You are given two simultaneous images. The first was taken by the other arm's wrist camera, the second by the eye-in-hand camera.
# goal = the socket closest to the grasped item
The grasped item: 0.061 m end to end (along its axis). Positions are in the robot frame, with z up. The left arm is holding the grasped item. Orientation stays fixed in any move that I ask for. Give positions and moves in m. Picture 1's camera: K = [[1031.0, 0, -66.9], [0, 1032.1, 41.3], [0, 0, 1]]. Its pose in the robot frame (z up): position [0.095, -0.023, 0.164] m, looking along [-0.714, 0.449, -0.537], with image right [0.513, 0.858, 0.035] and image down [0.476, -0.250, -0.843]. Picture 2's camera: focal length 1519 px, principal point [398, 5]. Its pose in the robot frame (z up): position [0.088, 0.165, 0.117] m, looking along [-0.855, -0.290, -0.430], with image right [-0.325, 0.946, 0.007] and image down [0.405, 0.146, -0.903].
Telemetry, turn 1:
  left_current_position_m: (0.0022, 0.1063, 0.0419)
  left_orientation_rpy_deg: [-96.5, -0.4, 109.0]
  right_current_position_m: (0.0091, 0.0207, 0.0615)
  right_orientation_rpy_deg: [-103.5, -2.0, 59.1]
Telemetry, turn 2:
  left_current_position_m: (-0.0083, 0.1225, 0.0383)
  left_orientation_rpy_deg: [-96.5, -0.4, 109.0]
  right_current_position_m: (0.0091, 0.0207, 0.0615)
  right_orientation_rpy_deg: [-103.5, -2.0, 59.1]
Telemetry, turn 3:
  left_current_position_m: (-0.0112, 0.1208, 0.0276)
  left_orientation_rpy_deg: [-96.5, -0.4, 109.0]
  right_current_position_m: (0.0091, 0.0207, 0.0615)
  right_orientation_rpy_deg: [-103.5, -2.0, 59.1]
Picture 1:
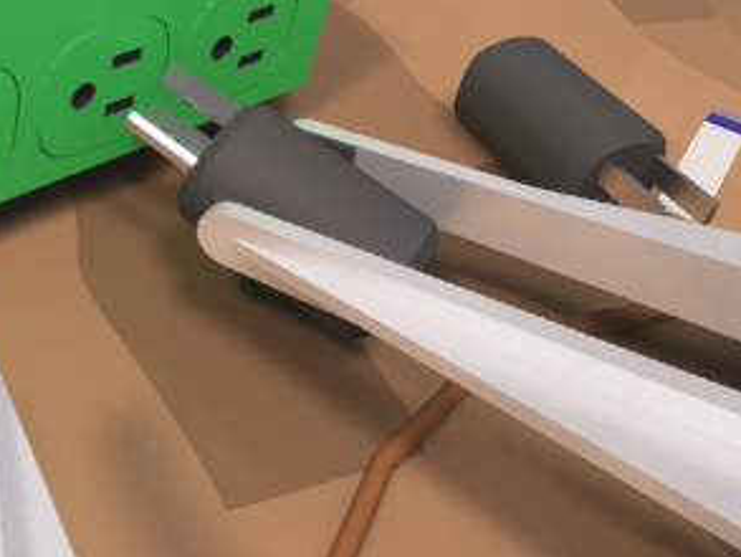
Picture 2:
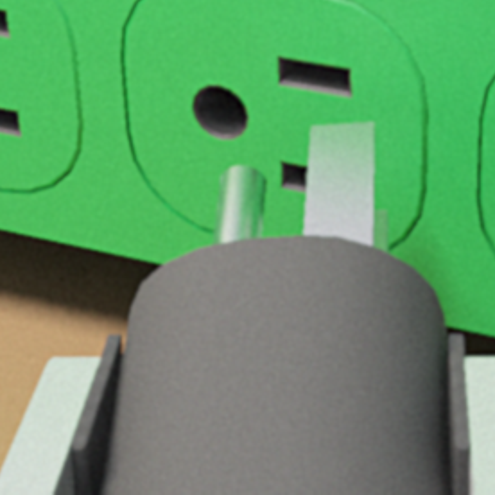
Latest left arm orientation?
[-96.5, -0.4, 109.0]
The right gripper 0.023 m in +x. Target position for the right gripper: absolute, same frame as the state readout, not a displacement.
(0.0321, 0.0207, 0.0615)
